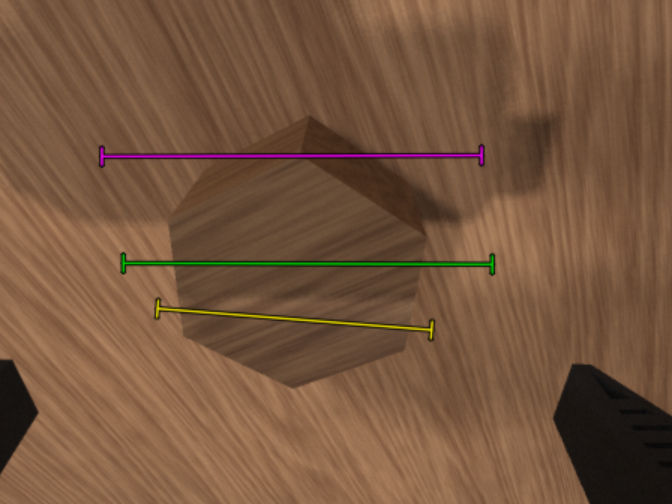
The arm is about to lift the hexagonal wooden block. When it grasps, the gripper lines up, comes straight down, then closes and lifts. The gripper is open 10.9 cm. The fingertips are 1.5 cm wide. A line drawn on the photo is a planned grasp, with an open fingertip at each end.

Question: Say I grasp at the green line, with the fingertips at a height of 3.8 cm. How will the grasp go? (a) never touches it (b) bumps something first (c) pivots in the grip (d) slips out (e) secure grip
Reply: e
